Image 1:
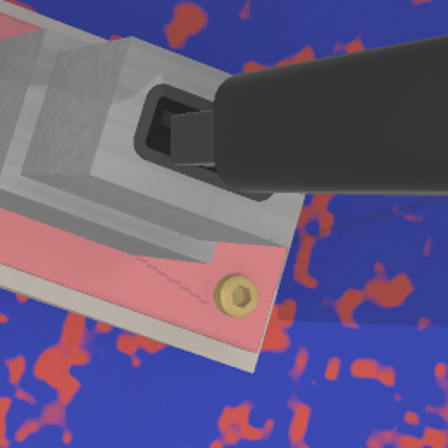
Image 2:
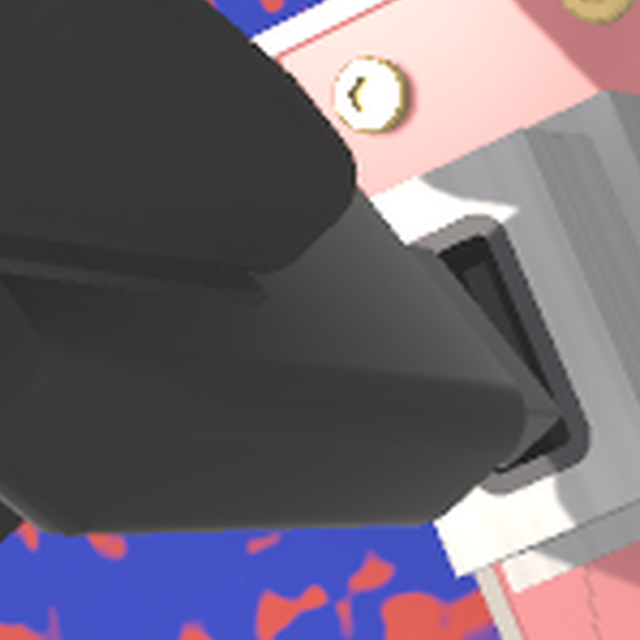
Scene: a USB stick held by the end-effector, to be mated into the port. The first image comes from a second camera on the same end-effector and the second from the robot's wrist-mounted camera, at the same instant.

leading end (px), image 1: (235, 141)
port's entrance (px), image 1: (211, 142)
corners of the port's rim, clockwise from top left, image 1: (159, 94), (277, 139), (262, 190), (143, 146)
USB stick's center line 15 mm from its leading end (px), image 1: (347, 132)
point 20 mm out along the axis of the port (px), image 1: (386, 134)
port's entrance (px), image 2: (488, 354)
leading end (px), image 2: (468, 357)
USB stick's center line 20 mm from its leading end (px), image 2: (301, 337)
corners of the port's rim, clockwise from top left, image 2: (404, 268), (483, 230), (574, 442), (493, 477)
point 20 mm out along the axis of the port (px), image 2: (353, 374)
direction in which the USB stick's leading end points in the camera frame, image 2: [0.31, 0.01, 0.95]
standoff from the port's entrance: 3 mm
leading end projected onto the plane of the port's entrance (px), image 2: (488, 354)
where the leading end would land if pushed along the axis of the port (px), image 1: (210, 142)
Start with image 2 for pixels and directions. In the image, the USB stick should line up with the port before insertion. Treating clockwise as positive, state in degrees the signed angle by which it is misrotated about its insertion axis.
-18°
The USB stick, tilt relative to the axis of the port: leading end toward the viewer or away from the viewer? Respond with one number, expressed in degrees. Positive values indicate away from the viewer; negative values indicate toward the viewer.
-3
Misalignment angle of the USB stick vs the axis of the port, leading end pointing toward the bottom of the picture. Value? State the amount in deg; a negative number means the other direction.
6
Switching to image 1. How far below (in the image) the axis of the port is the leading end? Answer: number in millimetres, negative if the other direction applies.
0
